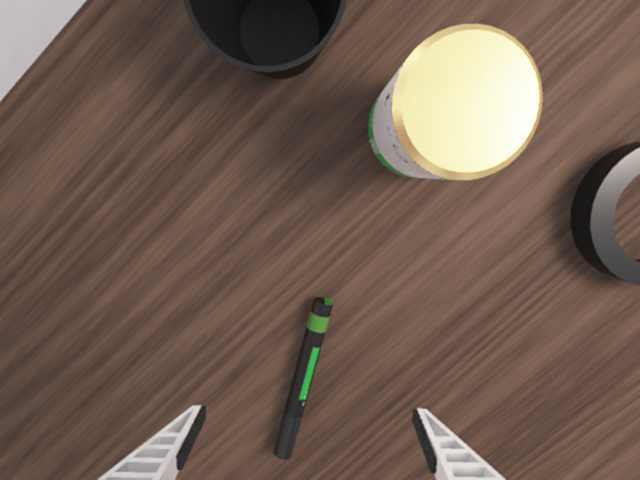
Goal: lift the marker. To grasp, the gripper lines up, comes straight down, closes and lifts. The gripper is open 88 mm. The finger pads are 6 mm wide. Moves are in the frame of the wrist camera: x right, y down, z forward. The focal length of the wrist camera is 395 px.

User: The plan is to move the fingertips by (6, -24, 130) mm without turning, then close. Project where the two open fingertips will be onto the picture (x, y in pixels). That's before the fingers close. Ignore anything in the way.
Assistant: (263, 305) and (379, 306)

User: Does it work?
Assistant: No.
